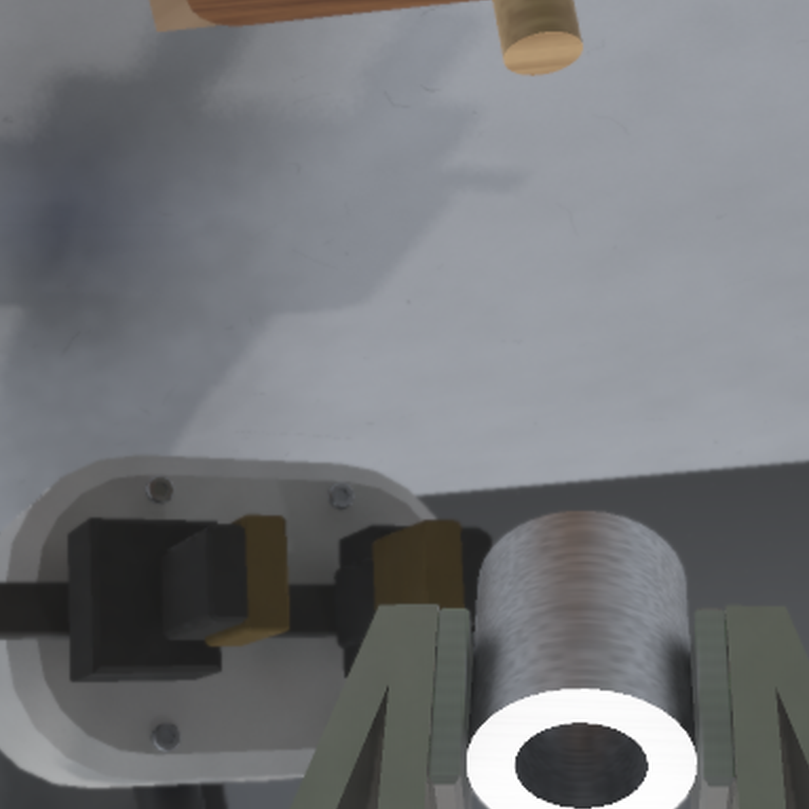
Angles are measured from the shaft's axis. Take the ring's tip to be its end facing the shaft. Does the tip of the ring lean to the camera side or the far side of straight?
It leans to the far side, by 34°.
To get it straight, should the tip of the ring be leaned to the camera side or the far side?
Lean it 34° to the camera side.
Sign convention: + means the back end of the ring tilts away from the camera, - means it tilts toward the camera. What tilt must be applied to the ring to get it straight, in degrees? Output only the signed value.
+34
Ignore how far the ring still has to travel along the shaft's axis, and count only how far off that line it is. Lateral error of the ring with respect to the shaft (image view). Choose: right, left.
Left
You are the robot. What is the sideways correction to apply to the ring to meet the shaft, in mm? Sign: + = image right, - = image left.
+5.1 mm
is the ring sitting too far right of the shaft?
no
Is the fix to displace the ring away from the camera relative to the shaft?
No
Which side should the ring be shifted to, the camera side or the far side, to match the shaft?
The camera side, 0.8 mm.
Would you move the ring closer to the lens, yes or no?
Yes
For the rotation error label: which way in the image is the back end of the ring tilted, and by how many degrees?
Left, 7°
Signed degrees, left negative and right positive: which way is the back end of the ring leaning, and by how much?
-7°
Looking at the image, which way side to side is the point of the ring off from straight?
Right
